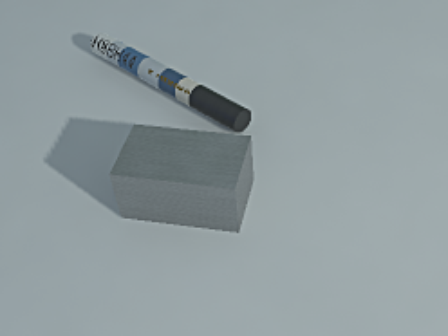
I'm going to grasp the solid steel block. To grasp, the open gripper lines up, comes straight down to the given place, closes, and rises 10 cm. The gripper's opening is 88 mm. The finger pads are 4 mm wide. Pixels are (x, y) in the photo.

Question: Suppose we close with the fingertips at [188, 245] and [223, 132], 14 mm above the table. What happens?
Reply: It's held firmly, and lifts cleanly.
